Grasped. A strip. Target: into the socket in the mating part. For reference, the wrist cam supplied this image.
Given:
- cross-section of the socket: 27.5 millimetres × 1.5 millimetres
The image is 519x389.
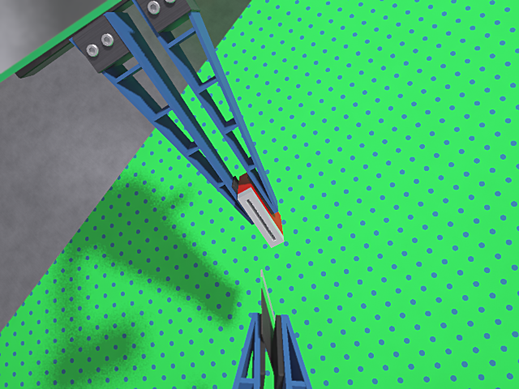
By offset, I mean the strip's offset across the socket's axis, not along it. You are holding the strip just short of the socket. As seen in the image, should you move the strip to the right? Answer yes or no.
No
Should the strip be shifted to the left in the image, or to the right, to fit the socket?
It should be shifted to the left.
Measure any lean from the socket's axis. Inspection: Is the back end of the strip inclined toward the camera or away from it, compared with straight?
The back end is inclined 2° away from the camera.
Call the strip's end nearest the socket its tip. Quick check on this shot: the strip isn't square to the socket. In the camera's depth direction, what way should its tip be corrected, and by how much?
Away from the camera, 2°
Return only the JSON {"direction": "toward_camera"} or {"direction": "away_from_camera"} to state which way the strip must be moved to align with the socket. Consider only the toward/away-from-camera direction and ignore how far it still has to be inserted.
{"direction": "toward_camera"}
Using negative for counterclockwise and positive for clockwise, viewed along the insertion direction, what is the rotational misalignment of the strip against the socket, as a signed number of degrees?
+18°
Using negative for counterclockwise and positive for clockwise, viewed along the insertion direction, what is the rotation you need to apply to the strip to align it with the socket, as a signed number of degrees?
-18°
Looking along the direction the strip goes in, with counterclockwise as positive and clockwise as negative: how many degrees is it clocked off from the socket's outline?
-18°
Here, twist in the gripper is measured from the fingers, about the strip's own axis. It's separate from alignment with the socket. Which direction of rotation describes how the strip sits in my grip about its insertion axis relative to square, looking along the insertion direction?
Counterclockwise
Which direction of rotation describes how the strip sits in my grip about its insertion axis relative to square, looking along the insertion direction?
Counterclockwise
